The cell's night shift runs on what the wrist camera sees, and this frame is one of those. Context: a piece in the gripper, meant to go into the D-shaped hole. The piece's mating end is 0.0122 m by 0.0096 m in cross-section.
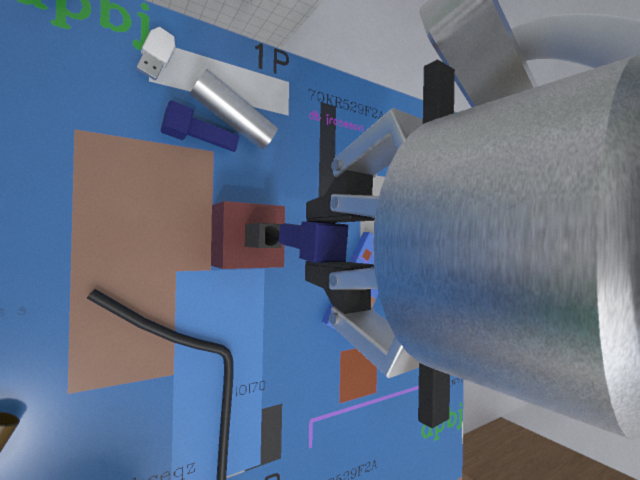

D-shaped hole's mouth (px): [270, 235]
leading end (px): [285, 234]
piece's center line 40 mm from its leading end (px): [322, 241]
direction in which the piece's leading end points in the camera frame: [-0.52, -0.10, 0.85]
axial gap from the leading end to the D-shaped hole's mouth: 19.9 mm
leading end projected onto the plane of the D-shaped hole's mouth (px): [270, 234]
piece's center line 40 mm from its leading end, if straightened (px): [323, 233]
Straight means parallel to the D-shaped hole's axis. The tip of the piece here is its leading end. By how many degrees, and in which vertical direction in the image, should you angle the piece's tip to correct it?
5° down
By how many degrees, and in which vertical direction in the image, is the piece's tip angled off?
5° up
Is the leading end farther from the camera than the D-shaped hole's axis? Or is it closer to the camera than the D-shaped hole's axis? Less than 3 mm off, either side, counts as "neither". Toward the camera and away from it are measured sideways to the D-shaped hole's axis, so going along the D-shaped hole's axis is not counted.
neither
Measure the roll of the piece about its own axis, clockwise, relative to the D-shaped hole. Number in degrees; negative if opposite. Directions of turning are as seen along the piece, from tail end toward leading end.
0
